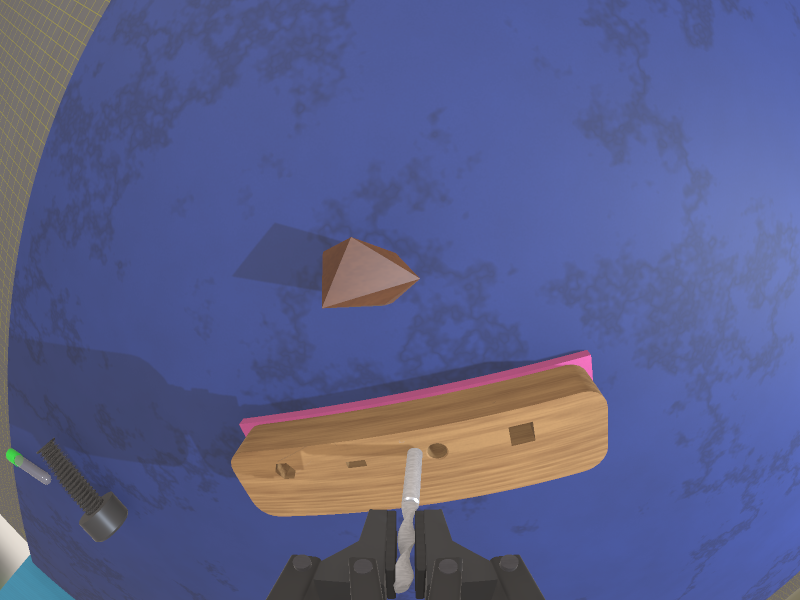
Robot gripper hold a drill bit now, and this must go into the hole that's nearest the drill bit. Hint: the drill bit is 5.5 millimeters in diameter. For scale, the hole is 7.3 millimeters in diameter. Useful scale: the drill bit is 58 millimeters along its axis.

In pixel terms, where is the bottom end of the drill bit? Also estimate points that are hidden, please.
[415, 452]

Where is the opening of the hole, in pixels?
[437, 451]

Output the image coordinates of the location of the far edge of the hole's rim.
[436, 459]

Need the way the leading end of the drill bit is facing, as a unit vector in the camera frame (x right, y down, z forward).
[0.07, -0.30, 0.95]

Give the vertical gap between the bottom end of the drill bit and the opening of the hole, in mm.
1

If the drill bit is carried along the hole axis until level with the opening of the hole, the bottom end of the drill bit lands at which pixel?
[415, 450]

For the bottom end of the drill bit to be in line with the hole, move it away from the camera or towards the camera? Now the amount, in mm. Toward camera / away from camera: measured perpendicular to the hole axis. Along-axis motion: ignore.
0 mm

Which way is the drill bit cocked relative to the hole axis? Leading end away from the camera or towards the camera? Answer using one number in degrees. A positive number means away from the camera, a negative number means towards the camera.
0.0

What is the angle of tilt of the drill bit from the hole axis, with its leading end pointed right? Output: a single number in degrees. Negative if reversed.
0.0

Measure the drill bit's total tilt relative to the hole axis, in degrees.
0.0
